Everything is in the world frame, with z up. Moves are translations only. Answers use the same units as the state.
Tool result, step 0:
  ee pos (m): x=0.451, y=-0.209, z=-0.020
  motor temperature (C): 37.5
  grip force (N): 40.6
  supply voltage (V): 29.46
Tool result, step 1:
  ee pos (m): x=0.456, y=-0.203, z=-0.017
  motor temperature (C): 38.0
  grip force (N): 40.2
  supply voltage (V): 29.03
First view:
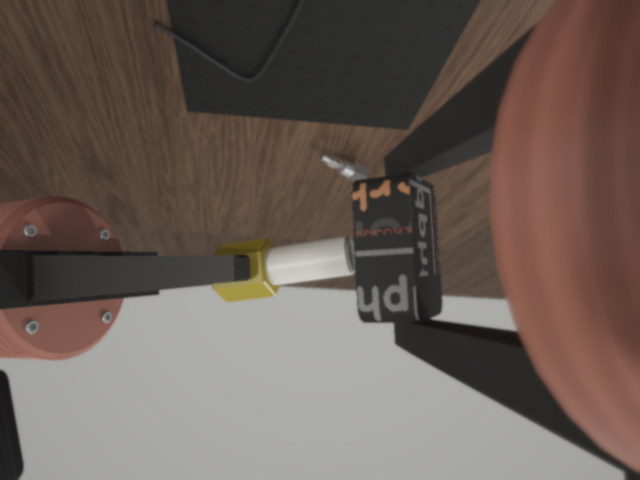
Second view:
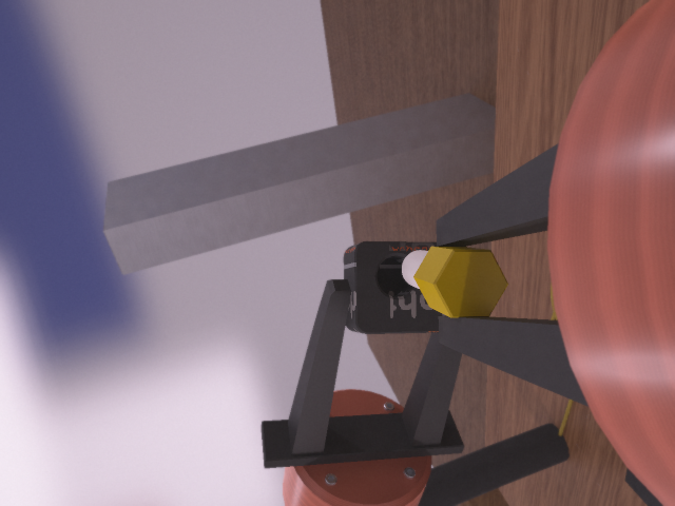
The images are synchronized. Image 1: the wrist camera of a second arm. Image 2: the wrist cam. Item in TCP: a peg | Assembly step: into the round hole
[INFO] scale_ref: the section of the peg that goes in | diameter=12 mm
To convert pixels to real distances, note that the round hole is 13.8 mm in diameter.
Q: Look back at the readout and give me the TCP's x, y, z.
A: x=0.456, y=-0.203, z=-0.017
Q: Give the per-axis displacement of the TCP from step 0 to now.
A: x=0.005, y=0.006, z=0.003
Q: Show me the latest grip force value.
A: 40.2 N
